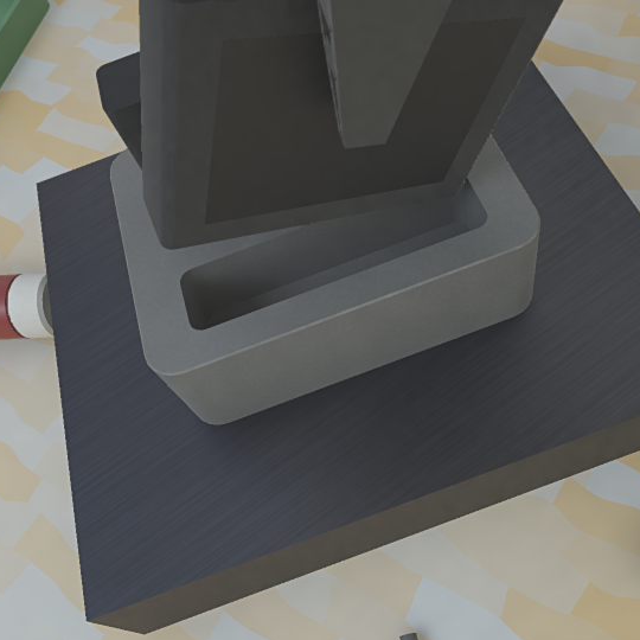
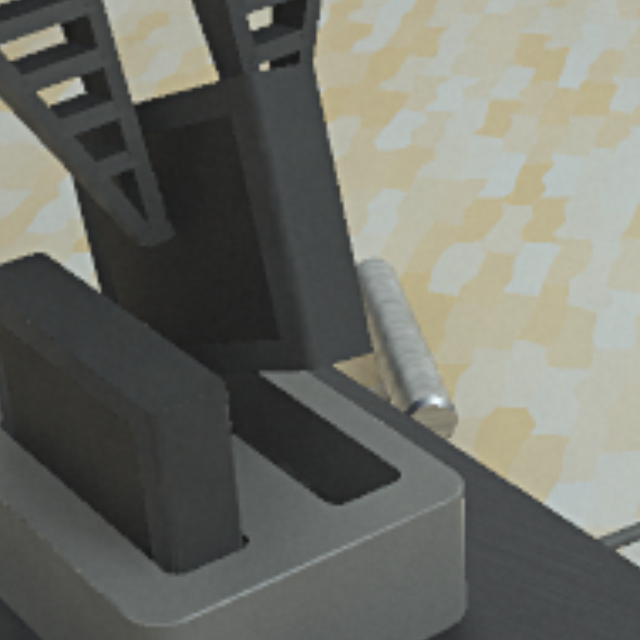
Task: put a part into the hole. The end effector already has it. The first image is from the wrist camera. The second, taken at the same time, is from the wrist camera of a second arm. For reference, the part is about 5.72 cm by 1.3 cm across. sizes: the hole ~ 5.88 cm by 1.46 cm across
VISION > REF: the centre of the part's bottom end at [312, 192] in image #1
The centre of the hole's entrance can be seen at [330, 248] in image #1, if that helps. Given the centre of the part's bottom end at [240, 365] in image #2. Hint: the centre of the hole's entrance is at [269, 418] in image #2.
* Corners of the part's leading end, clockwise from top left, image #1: [140, 190], [432, 144], [462, 194], [162, 252]
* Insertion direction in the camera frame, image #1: [0.17, 0.46, 0.87]
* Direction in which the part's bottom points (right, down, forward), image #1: [-0.23, 0.49, 0.84]
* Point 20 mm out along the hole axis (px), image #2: [258, 312]
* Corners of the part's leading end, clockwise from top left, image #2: [117, 378], [179, 361], [379, 350], [313, 370]
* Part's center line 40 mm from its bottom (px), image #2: [183, 116]
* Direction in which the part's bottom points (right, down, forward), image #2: [0.19, 0.94, 0.27]
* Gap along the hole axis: 0.012 m
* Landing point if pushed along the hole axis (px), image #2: [246, 426]
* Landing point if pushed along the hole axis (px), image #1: [325, 231]

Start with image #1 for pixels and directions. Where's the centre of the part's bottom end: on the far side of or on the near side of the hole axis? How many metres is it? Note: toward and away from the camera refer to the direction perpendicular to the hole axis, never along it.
Far side, 0.004 m

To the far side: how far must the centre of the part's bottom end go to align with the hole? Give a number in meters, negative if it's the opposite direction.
-0.004

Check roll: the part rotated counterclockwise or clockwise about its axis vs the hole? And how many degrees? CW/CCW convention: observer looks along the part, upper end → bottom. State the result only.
Counterclockwise, 5.9°

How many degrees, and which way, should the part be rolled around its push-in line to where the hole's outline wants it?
5.9° clockwise.

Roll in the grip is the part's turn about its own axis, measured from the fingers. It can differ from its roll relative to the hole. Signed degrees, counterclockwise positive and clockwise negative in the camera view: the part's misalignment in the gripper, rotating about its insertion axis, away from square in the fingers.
14.7°

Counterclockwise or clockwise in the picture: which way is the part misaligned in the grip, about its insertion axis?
counterclockwise

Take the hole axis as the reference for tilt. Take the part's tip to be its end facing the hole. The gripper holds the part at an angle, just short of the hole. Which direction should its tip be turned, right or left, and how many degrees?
Right, 23.2 degrees

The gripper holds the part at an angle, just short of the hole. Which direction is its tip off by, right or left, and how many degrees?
Left, 23.2 degrees

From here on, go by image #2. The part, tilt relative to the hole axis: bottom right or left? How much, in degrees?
Right, 7.0°

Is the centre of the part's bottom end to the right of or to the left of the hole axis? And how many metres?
Left, 0.004 m

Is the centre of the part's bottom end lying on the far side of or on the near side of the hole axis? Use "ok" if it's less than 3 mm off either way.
ok
